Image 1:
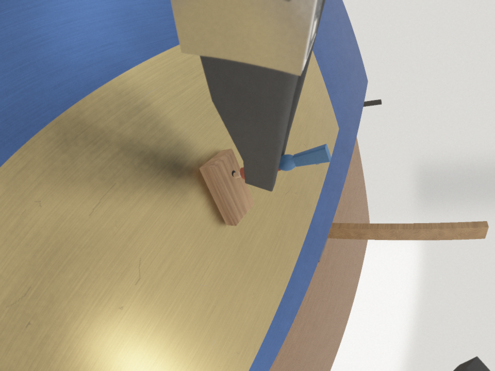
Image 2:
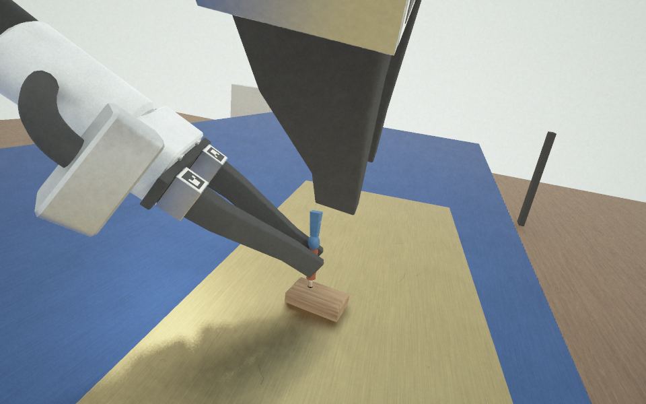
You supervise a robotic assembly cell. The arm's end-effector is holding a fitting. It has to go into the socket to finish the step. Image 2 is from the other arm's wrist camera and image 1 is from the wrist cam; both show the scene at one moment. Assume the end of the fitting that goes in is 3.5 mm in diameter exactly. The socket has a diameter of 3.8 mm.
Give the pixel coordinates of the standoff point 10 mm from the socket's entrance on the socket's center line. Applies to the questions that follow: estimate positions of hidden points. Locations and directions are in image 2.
[311, 275]
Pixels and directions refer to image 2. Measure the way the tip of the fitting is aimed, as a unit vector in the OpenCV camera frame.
[-0.08, 0.98, 0.21]
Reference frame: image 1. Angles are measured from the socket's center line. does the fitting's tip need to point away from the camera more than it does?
yes
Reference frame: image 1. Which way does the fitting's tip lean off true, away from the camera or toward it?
Toward
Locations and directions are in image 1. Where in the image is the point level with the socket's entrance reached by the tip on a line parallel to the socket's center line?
[233, 175]
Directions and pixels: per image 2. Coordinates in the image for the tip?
[310, 285]
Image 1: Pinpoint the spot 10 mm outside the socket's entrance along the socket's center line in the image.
[246, 172]
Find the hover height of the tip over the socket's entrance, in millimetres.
1.4
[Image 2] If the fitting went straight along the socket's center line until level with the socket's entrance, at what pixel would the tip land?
[310, 287]
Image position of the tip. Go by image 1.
[234, 175]
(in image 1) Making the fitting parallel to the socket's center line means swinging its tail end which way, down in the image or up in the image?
Down
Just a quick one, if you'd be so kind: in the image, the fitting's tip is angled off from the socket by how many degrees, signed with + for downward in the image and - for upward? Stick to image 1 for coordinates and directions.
+8°
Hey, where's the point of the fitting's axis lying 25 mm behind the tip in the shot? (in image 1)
[270, 166]
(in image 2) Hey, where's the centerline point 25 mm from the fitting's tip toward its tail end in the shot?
[312, 255]
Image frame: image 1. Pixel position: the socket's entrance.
[233, 173]
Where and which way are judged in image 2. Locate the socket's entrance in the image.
[310, 286]
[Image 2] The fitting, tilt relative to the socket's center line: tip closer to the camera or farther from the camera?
Closer
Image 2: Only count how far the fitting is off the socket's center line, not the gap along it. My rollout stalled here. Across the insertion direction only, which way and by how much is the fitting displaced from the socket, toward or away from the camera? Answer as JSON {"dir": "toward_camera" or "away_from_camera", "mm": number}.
{"dir": "toward_camera", "mm": 1.5}
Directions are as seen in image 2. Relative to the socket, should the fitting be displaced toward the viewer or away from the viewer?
Away from the viewer
